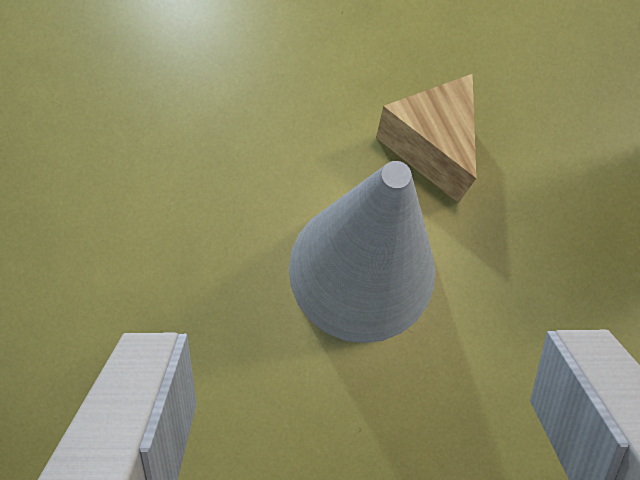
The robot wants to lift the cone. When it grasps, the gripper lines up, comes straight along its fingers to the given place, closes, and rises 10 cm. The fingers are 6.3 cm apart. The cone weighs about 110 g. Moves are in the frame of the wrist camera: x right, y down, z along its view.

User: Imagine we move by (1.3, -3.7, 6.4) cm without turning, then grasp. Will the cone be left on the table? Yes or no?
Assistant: No

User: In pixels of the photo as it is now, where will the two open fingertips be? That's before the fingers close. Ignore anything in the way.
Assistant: (286, 195) and (496, 195)
